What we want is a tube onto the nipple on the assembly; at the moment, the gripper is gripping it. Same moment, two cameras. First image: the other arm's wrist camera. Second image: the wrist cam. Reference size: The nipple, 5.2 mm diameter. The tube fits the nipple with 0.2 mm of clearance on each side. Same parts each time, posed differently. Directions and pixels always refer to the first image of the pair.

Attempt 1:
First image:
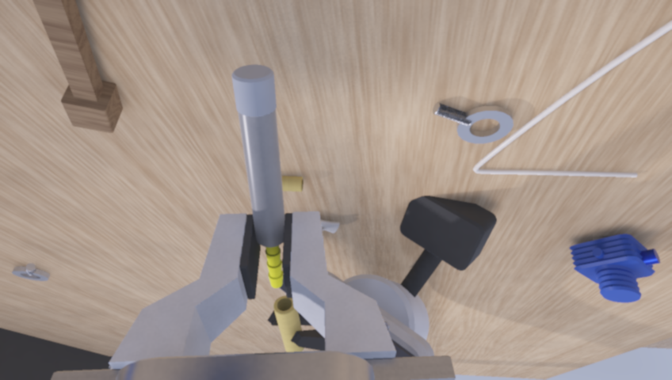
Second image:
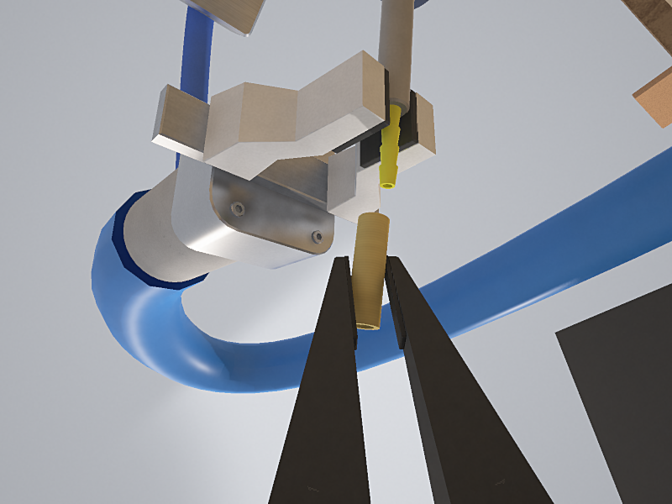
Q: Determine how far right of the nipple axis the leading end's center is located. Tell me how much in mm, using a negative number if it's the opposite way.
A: +2.0
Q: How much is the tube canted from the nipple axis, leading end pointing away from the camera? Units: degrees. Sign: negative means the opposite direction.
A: -1
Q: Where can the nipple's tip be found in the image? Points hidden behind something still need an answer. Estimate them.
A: (276, 283)
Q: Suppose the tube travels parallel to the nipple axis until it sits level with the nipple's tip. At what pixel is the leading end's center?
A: (282, 288)

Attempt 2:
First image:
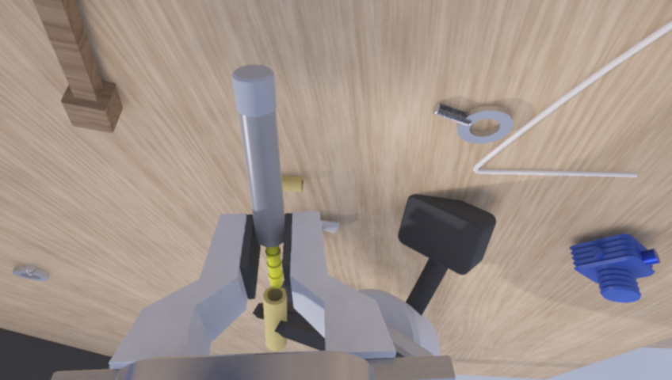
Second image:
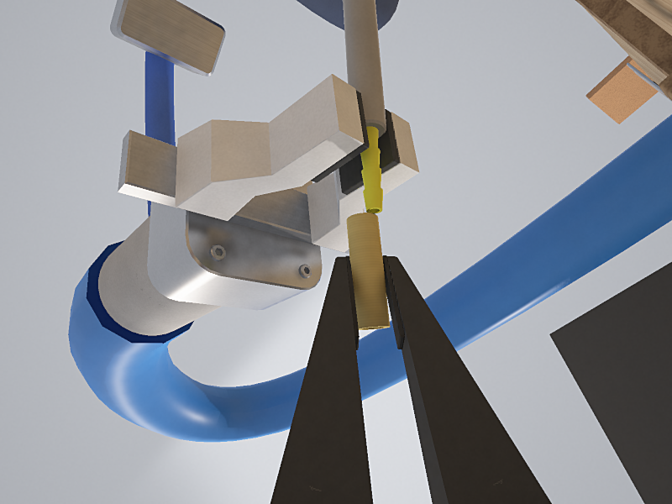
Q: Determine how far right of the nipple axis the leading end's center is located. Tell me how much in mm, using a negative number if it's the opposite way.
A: -1.0
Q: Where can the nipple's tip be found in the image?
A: (276, 283)
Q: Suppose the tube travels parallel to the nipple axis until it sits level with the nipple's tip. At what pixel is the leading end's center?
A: (274, 294)

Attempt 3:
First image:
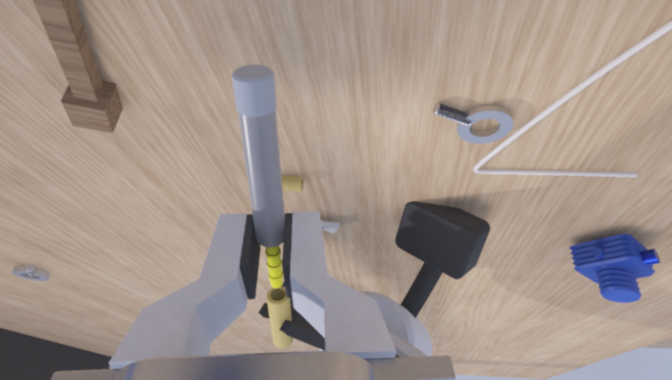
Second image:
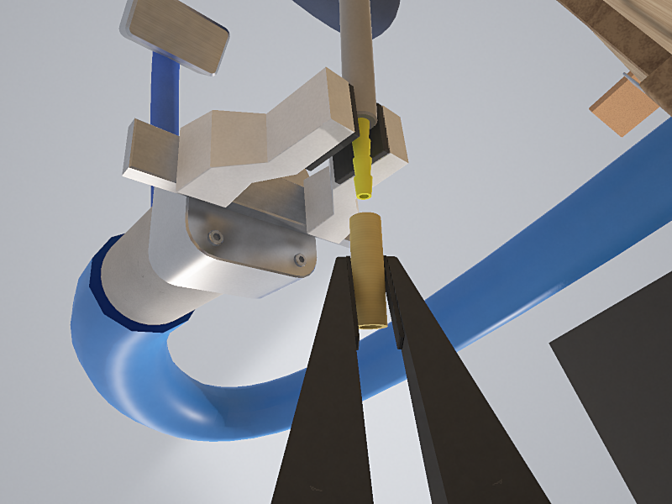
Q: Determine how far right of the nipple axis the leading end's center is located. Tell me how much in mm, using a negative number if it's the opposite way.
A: 0.0
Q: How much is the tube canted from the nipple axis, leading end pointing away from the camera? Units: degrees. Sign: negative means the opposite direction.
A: 0
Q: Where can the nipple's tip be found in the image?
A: (276, 283)
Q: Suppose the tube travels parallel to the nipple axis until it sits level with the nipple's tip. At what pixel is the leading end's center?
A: (276, 283)
